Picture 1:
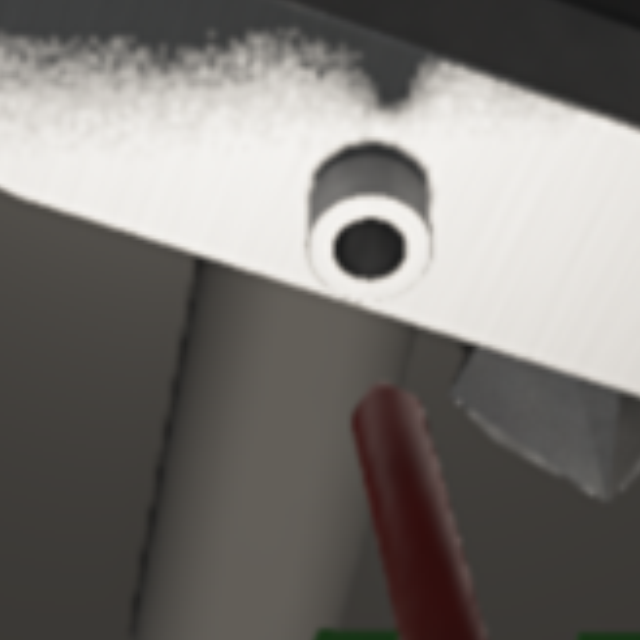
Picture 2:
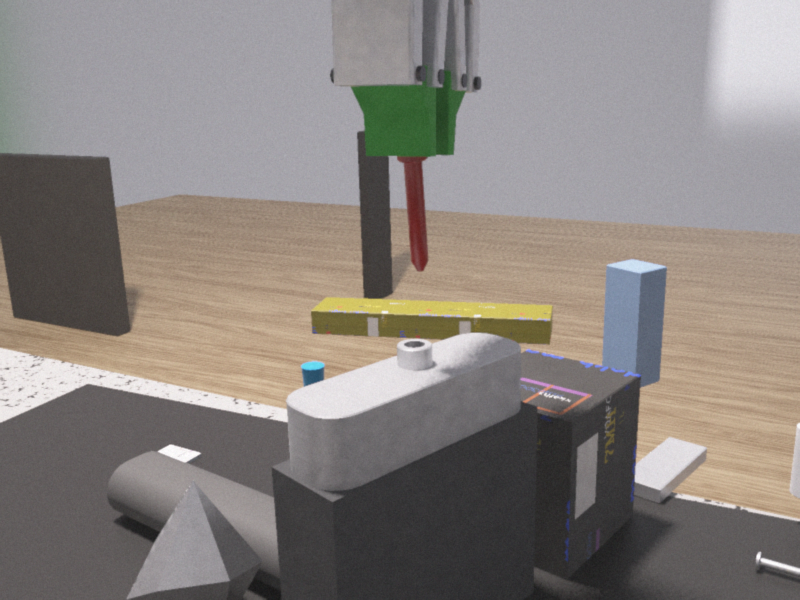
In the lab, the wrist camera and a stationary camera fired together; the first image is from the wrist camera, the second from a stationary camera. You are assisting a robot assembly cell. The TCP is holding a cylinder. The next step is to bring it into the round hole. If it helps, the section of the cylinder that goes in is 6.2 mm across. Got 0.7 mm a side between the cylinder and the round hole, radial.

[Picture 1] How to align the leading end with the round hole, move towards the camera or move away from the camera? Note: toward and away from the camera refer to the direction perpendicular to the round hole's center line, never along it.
Away
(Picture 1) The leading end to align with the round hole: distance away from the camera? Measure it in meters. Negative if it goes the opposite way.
+0.003
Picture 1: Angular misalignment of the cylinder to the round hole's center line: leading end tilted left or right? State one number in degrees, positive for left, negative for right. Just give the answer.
+7
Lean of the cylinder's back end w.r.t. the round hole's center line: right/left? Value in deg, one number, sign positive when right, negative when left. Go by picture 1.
+7
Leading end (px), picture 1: (380, 393)
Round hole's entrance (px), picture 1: (369, 249)
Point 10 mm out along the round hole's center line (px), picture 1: (371, 306)
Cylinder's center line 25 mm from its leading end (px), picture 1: (431, 593)
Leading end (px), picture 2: (420, 270)
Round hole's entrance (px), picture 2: (414, 344)
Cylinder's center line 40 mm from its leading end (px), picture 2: (412, 157)
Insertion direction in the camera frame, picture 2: [0.03, 0.96, 0.27]
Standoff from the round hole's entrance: 0.028 m
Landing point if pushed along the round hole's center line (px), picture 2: (421, 345)
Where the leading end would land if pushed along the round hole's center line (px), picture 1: (373, 222)
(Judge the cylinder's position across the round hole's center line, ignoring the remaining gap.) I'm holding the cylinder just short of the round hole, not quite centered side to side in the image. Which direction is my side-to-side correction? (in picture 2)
Leftward.
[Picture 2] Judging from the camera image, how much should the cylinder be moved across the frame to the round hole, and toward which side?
3 mm toward the left
